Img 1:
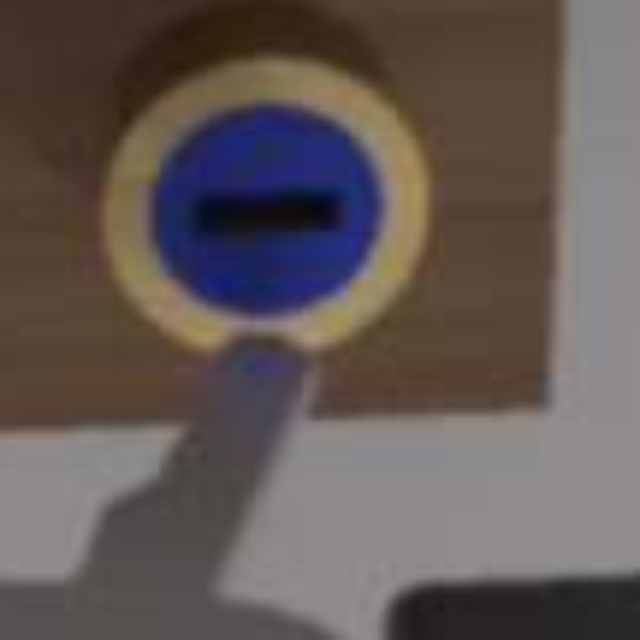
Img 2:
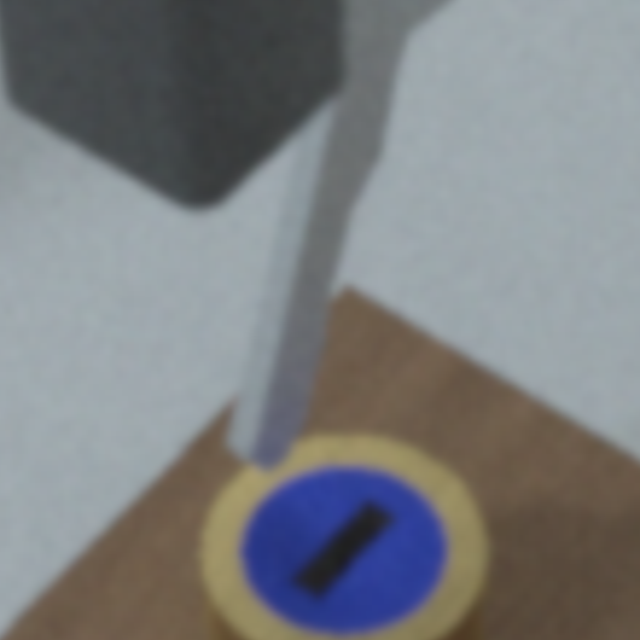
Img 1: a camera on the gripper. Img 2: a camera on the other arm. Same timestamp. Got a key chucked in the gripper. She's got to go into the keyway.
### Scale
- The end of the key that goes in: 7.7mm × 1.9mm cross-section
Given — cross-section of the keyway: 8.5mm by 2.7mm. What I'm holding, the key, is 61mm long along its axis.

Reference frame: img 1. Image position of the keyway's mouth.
(265, 212)
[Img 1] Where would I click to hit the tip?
(260, 346)
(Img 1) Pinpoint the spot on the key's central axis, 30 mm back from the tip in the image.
(145, 579)
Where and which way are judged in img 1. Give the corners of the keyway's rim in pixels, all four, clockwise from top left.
(191, 194), (339, 187), (339, 230), (192, 236)
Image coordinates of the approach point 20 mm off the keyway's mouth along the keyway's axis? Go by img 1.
(296, 365)
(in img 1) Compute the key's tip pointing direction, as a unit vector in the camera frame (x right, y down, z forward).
[0.27, -0.41, 0.87]
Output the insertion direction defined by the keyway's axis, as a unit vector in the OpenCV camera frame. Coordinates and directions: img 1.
[0.00, -0.46, 0.89]
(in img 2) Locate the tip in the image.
(266, 459)
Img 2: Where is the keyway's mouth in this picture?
(343, 549)
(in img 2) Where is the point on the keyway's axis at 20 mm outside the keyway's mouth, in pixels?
(338, 356)
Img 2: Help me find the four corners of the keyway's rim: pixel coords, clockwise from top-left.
(367, 497), (399, 517), (319, 602), (287, 581)
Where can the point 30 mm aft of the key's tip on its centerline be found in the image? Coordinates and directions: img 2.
(355, 89)
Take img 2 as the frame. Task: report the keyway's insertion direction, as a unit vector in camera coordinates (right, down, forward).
[0.04, 0.47, 0.88]
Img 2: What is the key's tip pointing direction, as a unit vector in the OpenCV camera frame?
[-0.16, 0.61, 0.78]
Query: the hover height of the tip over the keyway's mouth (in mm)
3.6 mm
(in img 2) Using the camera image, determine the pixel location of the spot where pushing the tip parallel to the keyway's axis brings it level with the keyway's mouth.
(268, 492)
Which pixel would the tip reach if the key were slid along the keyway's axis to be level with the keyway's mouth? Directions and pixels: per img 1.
(255, 319)
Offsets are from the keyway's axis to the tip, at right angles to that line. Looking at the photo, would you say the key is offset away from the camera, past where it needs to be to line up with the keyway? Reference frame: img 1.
Yes
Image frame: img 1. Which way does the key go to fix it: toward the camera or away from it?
Toward the camera, 6.6 mm.
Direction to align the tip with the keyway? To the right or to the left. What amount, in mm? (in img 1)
right, 1.7 mm
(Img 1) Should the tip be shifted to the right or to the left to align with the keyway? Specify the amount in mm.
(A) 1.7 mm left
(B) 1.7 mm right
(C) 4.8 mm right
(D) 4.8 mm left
B
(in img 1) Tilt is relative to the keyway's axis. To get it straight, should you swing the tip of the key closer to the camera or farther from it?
closer
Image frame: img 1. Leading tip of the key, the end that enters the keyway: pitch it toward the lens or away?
Toward the lens
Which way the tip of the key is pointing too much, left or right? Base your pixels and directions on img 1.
It points too much to the right.
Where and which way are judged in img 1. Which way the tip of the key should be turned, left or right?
It should be turned to the left.
